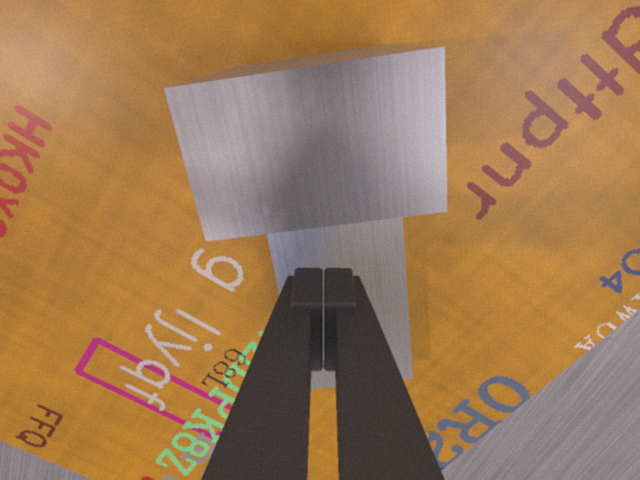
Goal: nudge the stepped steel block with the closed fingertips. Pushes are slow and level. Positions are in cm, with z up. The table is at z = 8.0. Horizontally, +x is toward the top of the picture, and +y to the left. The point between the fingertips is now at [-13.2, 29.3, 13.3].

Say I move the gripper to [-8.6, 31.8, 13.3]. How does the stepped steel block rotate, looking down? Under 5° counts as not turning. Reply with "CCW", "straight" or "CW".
CW

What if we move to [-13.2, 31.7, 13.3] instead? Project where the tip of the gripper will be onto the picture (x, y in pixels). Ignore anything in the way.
[227, 299]

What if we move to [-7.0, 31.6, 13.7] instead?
[198, 10]

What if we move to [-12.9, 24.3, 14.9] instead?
[568, 333]

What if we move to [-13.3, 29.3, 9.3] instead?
[323, 234]

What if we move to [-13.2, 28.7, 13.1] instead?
[348, 296]

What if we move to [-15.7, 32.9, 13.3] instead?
[189, 377]

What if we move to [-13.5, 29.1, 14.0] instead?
[333, 327]
